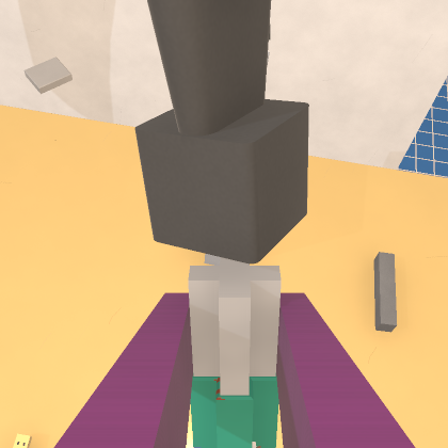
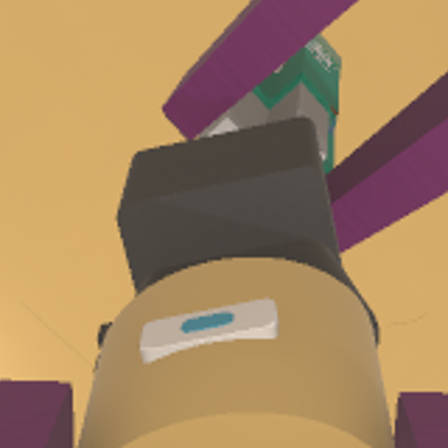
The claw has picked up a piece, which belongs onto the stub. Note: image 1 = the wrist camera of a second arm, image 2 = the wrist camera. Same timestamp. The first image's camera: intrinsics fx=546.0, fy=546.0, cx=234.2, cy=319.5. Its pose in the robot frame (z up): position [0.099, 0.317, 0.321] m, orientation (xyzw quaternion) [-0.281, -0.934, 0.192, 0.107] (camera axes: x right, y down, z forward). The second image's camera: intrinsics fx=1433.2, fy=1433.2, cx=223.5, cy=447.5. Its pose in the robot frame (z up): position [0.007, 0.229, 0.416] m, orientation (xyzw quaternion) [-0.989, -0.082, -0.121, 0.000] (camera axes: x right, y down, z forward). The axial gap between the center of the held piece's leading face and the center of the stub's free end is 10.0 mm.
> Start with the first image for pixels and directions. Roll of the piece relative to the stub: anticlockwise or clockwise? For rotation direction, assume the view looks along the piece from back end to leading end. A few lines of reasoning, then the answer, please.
Across its leading end, its midline runs from [183, 216] to [285, 237]
Matched to the stub, that would run from [173, 229] to [290, 223]
So it's rolled about 30° clockwise
So: clockwise
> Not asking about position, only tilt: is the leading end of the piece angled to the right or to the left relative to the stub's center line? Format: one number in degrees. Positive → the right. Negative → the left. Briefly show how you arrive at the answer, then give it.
Leading end at [232, 226]
30 mm back along its center line: [221, 82]
If it were straight, that would be at [231, 81]
The difference has a component of 10.0 px to the left
At about 5.29 px/mm, that's 10.0 / 5.29 = 1.9 mm
Its back end leans asin(1.9 / 30) = 4° that way, so its leading end points to the right
So: 4
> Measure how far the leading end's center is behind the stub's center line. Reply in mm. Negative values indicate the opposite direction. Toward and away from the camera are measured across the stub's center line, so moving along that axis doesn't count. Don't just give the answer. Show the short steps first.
The first image: leading end at [232, 226], stub at [234, 272]
The second image: leading end at [239, 221], stub at [257, 185]
Let g be the gap along the axis, d the offset away from the first image's camera, and s the offset to the right in the first image
s ≈ -0.6 mm
In the first image it looks 10.2 mm out along the axis: 0.86 g + 0.5 d = 10.2
In the second image it looks 5.4 mm out along the axis: 0.27 g + 0.78 d - 0.57 s = 5.4
Solving: g = 10.1 mm, d = 3.0 mm
So: 3.0
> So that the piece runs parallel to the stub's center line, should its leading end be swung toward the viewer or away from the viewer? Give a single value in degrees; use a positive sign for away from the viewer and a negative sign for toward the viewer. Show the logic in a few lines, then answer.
If it were straight, the piece would be seen about 65° from end-on
It's seen about 63° from end-on
Its back end leans 65 - 63 = 2° toward the viewer, so its leading end points away from the viewer
So: -2
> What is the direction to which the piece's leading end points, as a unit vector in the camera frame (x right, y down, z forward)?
[0.06, 0.80, 0.59]
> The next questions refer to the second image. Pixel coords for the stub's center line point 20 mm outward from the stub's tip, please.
[249, 225]
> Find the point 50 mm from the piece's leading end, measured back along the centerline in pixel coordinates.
[235, 367]
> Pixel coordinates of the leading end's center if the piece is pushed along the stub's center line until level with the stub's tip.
[244, 202]
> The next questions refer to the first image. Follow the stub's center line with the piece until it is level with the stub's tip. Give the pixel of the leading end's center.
[232, 266]
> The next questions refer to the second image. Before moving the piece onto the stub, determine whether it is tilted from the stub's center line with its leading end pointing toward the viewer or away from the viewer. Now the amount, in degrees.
toward, 1 deg
